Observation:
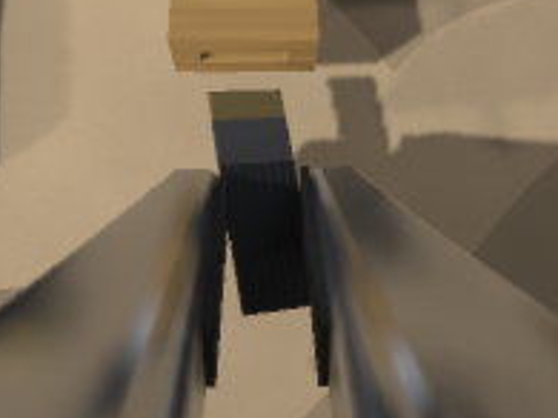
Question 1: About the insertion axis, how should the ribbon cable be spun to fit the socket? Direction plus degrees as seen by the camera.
CCW 19°
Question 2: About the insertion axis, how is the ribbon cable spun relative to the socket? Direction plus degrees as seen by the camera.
CW 19°
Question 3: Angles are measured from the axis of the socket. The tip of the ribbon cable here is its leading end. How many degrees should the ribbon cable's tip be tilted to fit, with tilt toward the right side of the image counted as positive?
9°
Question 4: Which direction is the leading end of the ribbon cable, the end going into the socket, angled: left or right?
left
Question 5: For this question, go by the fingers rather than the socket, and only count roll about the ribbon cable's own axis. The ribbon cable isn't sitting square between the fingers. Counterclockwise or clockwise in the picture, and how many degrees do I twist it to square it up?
Counterclockwise, 19°
